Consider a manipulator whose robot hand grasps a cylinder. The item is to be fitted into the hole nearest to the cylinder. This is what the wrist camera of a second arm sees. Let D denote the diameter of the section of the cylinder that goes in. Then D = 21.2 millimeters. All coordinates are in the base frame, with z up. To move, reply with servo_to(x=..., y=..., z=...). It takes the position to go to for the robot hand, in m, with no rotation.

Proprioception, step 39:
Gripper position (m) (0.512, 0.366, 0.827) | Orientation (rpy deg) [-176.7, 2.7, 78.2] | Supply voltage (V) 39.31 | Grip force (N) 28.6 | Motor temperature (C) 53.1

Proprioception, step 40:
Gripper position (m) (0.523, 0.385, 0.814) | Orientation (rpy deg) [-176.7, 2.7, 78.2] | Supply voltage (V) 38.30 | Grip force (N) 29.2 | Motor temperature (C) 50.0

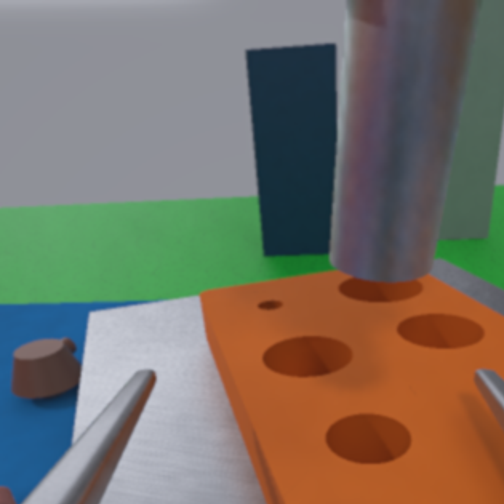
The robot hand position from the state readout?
(0.523, 0.385, 0.814)

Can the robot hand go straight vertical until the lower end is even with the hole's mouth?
servo_to(x=0.523, y=0.385, z=0.767)

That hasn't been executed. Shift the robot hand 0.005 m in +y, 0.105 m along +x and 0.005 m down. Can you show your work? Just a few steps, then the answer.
Now at (0.523, 0.385, 0.814)
Move by (0.105, 0.005, -0.005)
x: 0.523 + 0.105 = 0.628
y: 0.385 + 0.005 = 0.390
z: 0.814 - 0.005 = 0.809
Answer: servo_to(x=0.628, y=0.390, z=0.809)

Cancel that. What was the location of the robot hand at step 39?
(0.512, 0.366, 0.827)
